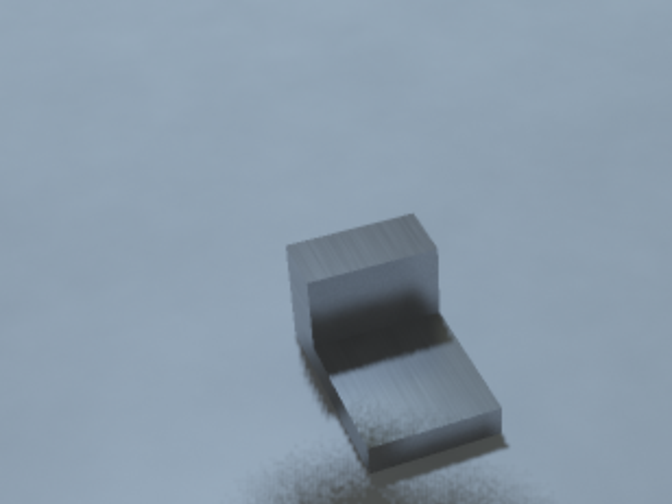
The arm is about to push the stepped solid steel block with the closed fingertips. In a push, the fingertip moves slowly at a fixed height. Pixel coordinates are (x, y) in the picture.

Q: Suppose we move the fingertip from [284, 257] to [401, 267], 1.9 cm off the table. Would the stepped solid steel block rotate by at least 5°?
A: Yes
